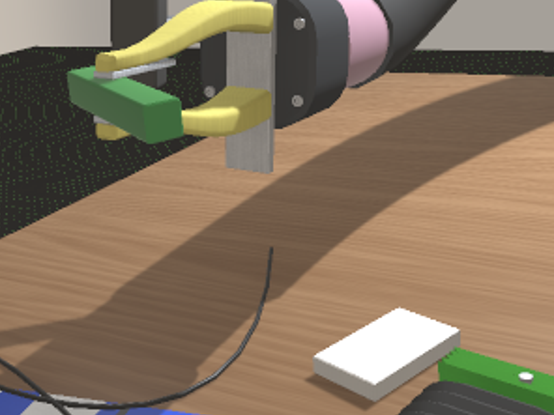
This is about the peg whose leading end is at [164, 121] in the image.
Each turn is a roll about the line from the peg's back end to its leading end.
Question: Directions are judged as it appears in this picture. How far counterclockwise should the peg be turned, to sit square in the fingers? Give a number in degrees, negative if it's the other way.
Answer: -7.3
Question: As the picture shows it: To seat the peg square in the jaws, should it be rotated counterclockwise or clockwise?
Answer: clockwise
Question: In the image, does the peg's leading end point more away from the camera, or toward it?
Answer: toward
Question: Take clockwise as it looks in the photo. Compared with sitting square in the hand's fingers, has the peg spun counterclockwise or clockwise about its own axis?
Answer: counterclockwise
